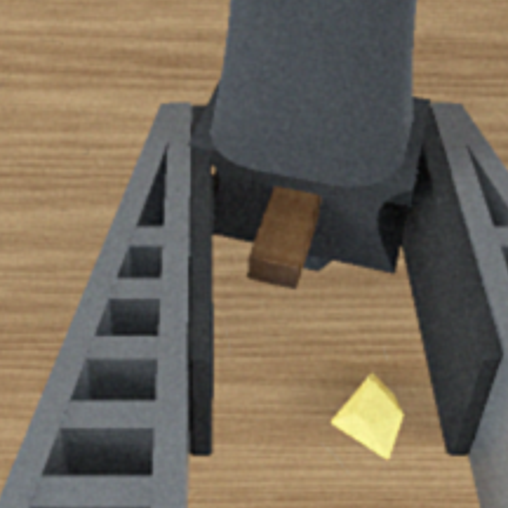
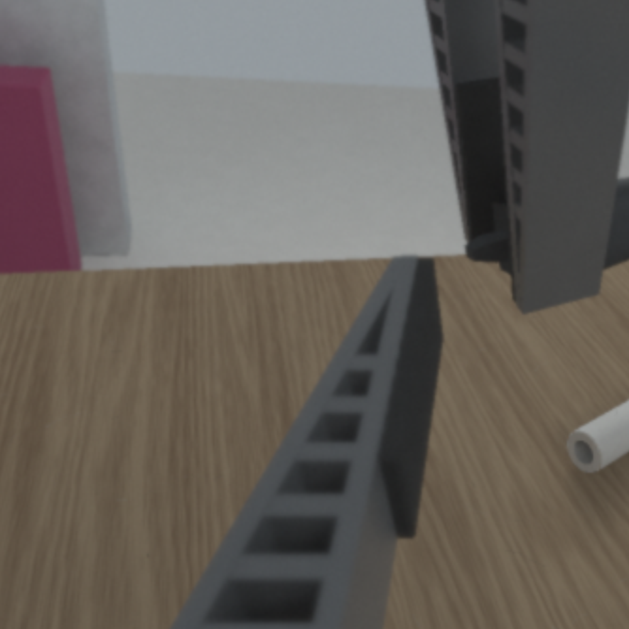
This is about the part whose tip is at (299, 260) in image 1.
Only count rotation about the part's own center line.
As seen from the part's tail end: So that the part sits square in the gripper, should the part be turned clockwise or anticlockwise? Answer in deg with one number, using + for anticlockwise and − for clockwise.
+17

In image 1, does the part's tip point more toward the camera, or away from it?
away

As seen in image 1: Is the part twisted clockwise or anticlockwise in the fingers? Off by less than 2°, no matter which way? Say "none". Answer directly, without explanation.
clockwise

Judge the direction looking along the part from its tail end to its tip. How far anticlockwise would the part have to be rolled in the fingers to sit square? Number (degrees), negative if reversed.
+17
